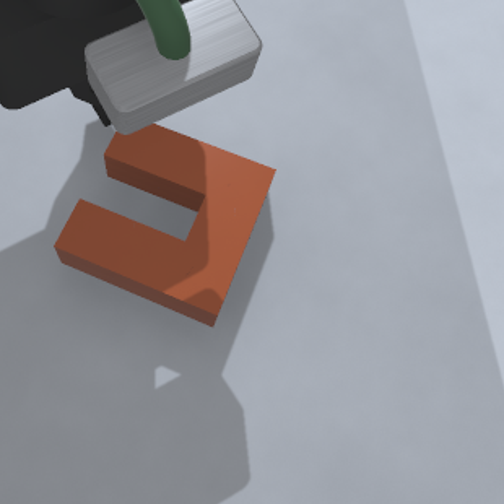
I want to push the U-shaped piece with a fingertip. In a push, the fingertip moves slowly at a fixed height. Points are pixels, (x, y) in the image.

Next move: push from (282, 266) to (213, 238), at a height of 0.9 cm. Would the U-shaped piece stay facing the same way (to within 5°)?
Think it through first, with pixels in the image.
In the image, it goes mostly left.
The center of mass is at (175, 219).
The push's line passes through the center of mass.
Pushing left, through the center of mass, slides it with almost no turn.
Answer: Yes.
